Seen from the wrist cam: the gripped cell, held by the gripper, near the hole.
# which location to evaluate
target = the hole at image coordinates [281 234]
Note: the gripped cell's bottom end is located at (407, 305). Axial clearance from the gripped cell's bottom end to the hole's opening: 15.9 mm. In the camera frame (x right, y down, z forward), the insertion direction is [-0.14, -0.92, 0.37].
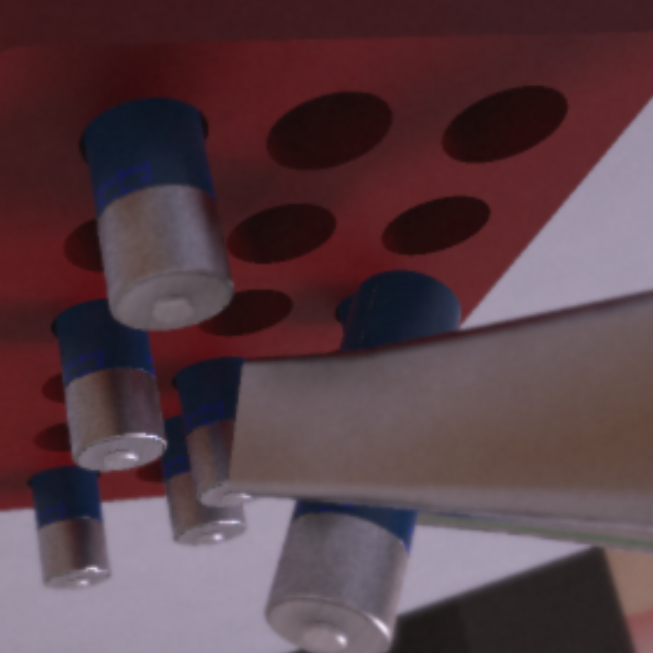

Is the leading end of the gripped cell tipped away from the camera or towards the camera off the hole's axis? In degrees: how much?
Away, 20°
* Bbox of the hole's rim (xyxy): [226, 203, 336, 263]
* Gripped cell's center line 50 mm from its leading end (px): (325, 631)
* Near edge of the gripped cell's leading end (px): (407, 268)
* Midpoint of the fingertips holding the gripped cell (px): (323, 445)
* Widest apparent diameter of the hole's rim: 112 px
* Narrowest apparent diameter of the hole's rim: 55 px
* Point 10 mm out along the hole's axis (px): (294, 296)
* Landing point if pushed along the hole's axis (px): (381, 205)
